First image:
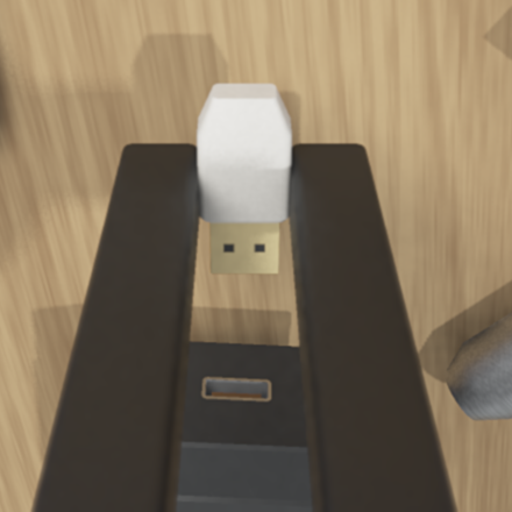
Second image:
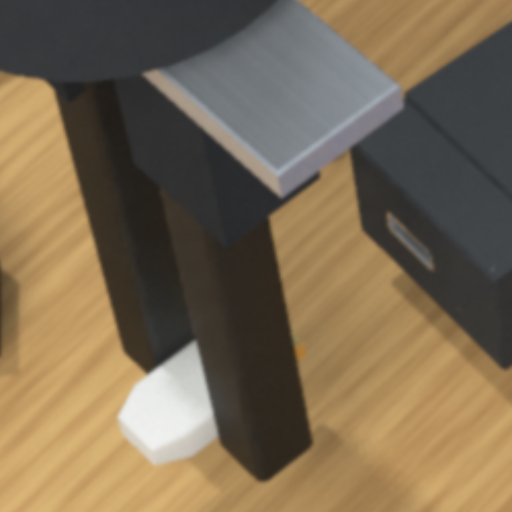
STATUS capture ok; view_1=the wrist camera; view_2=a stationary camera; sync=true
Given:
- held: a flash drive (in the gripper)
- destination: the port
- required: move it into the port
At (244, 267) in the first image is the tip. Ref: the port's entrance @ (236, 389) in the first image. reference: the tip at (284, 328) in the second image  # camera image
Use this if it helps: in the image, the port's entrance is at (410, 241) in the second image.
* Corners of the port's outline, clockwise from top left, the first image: (205, 379), (267, 382), (268, 399), (204, 396)
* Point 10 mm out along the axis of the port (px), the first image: (239, 349)
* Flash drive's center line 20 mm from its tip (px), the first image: (244, 168)
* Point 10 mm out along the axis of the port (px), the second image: (367, 270)
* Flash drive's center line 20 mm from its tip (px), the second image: (198, 394)
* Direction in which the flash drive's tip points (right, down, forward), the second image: [0.73, -0.54, 0.42]
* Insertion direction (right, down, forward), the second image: [0.77, -0.51, 0.39]
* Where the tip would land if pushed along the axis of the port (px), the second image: (410, 241)
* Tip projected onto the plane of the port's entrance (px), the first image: (236, 389)
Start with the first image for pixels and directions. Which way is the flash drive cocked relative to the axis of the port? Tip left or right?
Right
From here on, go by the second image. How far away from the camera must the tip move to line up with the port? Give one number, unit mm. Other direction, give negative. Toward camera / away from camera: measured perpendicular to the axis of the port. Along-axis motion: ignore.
0.0
